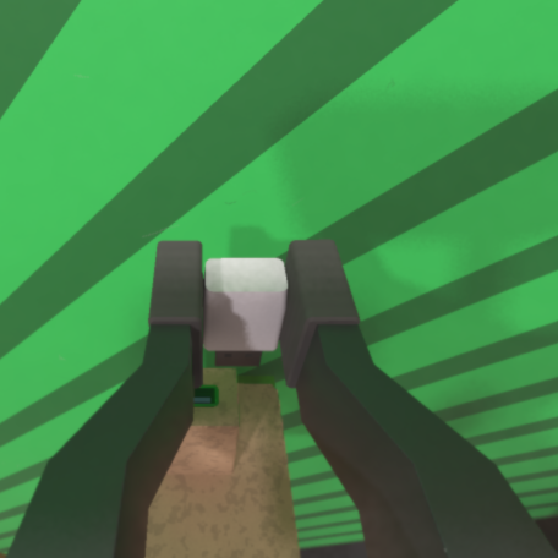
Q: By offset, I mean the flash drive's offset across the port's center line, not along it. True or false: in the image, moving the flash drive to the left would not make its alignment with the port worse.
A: True
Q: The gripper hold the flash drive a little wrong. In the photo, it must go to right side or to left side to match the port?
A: Left side
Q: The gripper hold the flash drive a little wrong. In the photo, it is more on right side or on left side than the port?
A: Right side
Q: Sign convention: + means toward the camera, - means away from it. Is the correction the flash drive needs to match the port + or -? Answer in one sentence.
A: The correction is +.
